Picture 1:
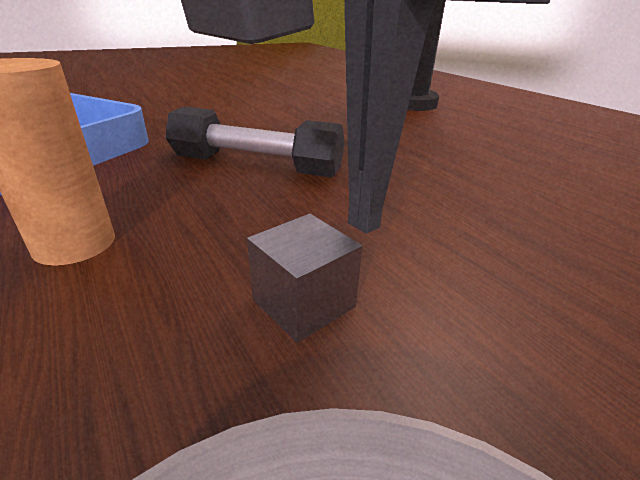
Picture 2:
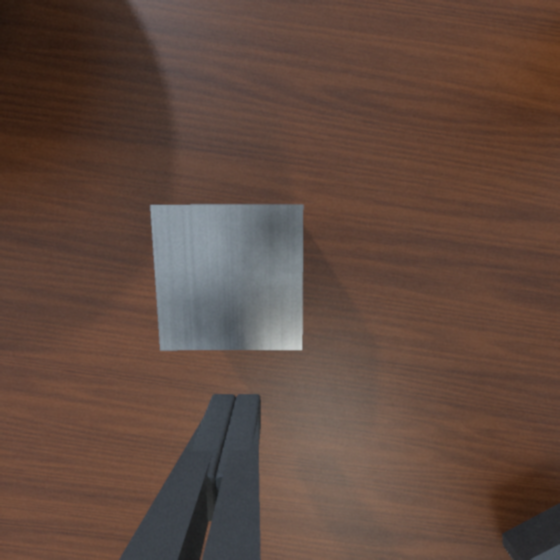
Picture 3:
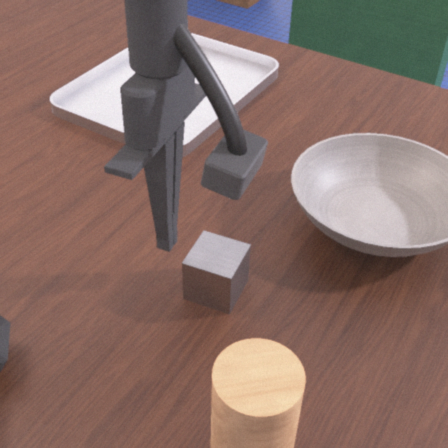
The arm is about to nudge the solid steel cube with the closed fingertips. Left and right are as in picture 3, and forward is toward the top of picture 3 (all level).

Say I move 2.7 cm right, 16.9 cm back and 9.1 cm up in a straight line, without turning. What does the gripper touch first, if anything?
Nothing
